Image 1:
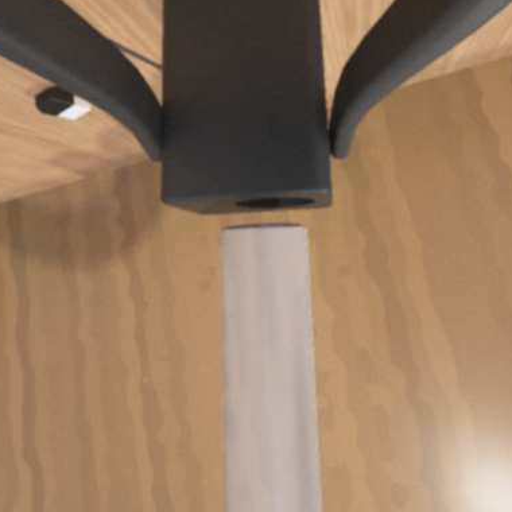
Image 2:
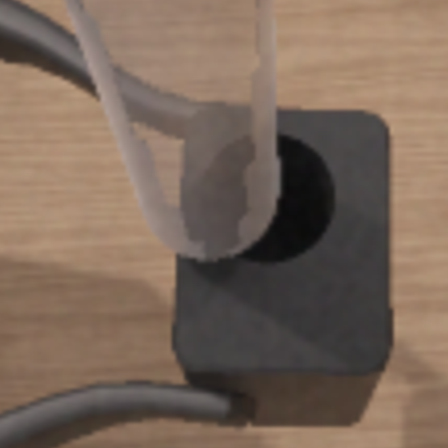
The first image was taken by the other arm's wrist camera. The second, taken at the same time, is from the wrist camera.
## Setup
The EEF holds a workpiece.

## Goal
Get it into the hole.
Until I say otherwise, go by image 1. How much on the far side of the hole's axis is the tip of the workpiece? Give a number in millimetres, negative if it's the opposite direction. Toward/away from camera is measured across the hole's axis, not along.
-9.5
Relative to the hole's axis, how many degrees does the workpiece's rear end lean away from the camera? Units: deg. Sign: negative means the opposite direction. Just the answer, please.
-0.1
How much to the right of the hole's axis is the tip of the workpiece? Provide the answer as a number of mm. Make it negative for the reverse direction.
-3.5
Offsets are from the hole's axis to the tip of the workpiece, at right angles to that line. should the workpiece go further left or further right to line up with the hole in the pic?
further right
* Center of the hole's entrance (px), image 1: (275, 203)
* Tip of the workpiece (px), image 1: (263, 226)
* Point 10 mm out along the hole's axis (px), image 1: (276, 237)
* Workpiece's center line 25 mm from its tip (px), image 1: (266, 323)
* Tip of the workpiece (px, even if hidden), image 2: (209, 193)
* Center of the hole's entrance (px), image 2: (268, 196)
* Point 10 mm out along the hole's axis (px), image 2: (267, 178)
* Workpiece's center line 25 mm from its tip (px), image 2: (200, 143)
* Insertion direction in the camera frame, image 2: [-0.02, 0.39, 0.92]
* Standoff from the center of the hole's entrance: 7.5 mm
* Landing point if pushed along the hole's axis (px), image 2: (211, 206)
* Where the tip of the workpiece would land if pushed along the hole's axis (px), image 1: (262, 199)
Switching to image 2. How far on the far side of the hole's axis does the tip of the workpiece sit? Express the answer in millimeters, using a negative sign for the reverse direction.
-0.6
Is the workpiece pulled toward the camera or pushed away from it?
pulled
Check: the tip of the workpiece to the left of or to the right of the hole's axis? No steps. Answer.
Left
